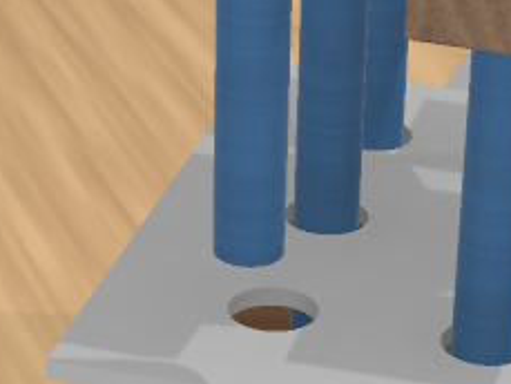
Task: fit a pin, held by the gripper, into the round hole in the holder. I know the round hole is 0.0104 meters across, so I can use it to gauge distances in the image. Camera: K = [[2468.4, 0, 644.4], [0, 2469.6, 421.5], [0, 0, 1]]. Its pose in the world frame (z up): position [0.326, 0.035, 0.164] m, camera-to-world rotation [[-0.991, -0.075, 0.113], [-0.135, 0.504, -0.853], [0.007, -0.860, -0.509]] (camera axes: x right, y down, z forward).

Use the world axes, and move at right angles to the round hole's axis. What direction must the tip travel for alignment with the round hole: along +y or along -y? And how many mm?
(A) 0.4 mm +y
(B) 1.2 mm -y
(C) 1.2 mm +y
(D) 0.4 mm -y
B
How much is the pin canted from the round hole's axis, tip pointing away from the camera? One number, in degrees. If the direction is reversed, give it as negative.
1
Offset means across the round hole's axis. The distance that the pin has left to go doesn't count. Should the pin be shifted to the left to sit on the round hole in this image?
No
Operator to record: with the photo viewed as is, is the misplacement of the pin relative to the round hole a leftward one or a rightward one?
Leftward
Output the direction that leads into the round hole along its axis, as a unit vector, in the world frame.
[0.10, 0.00, -1.00]
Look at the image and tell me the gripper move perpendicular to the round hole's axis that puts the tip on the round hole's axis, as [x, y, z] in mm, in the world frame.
[-2.7, -1.2, -0.3]
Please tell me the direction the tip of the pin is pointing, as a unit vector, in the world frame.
[0.10, -0.02, -0.99]
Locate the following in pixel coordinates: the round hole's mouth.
(273, 309)
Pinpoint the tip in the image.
(248, 250)
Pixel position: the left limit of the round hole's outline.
(227, 307)
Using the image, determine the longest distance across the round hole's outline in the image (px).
91
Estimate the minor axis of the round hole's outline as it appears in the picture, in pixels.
44
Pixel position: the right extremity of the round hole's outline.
(318, 310)
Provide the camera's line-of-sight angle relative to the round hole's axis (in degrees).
61
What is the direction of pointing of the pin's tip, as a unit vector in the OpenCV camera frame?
[-0.10, 0.84, 0.53]
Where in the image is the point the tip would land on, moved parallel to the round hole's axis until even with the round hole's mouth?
(247, 310)
